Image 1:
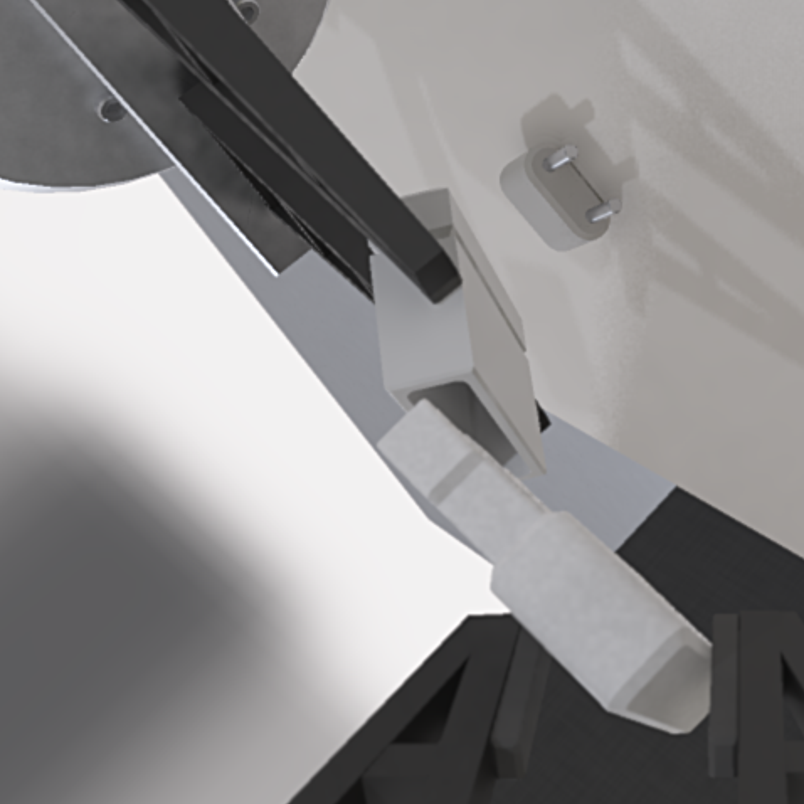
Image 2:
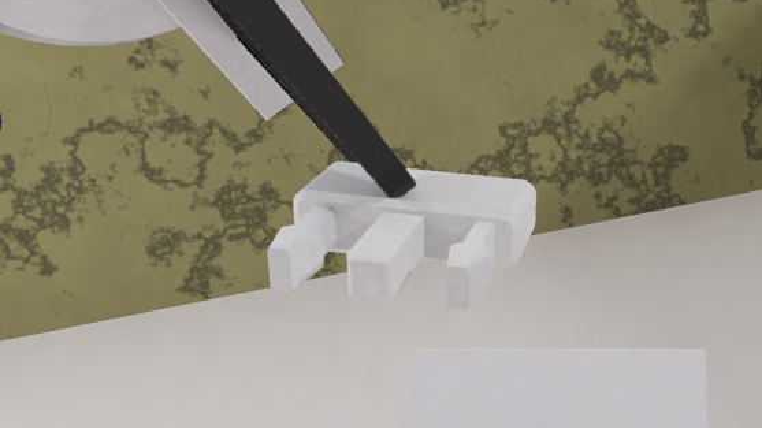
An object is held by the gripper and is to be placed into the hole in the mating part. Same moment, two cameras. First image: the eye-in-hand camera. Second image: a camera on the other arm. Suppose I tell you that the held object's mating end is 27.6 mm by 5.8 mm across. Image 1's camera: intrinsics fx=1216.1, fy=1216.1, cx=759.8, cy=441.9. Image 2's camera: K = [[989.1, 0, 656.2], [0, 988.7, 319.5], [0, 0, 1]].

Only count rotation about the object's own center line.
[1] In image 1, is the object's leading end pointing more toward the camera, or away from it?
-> away
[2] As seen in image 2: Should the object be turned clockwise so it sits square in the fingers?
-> no
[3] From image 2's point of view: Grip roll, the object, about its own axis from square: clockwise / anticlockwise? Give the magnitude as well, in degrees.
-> clockwise, 10 deg
